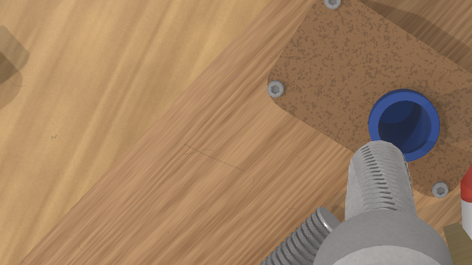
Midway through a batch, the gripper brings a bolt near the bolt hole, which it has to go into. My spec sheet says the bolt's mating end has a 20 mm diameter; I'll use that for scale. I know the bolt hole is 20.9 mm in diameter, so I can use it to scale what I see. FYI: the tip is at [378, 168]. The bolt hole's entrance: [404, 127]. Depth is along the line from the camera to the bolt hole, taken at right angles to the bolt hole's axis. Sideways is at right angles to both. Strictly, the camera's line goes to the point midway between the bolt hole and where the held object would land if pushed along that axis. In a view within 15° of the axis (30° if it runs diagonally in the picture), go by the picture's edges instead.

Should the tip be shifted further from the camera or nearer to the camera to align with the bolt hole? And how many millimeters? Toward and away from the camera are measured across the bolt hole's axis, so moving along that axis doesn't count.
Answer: Nearer, 2.0 mm
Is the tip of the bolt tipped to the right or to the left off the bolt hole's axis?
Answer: Right
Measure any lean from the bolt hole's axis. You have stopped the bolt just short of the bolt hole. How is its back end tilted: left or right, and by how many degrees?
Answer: Left, 4°
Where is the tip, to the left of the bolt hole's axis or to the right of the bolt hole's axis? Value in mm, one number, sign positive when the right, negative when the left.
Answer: -14.1
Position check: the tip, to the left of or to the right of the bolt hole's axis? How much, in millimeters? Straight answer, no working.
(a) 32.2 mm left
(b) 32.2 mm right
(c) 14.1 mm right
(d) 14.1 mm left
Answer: d
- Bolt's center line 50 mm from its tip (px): [381, 235]
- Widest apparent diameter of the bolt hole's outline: 54 px
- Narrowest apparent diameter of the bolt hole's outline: 52 px
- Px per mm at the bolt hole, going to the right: 2.6
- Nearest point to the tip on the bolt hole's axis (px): [415, 147]
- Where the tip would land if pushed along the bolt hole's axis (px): [372, 144]
